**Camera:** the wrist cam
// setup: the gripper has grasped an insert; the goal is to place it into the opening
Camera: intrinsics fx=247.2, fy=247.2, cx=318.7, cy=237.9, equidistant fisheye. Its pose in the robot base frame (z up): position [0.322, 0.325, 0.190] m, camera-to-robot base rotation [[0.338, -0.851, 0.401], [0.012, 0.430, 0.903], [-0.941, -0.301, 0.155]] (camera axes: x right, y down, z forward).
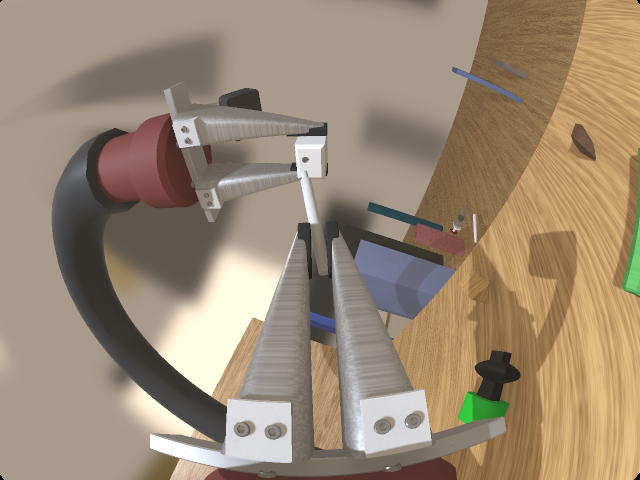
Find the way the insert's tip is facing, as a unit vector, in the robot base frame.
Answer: [0.86, 0.02, 0.51]
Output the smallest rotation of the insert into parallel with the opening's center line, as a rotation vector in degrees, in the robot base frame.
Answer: [-9, 15, 15]
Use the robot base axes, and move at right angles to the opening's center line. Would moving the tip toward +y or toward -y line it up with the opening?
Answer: -y
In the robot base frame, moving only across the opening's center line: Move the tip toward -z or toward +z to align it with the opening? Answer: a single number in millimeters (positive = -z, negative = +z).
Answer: -0.4
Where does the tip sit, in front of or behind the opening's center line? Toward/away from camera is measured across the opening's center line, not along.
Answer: Behind
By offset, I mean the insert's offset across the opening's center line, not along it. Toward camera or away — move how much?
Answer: 2.8 mm toward the camera.
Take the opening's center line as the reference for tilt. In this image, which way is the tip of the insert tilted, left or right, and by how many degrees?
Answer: Left, 19 degrees
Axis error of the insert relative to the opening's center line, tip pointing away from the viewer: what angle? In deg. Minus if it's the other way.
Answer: -13
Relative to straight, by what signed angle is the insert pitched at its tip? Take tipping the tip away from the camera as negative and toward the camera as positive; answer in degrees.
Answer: +13°
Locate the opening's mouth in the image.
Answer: (305, 160)
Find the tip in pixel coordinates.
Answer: (304, 172)
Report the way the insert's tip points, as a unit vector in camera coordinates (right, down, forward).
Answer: [-0.19, -0.88, 0.44]
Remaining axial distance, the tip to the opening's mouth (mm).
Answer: 9.1 mm
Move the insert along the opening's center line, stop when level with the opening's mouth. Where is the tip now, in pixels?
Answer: (306, 164)
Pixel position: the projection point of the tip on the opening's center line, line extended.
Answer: (303, 168)
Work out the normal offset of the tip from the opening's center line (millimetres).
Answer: 2.9 mm
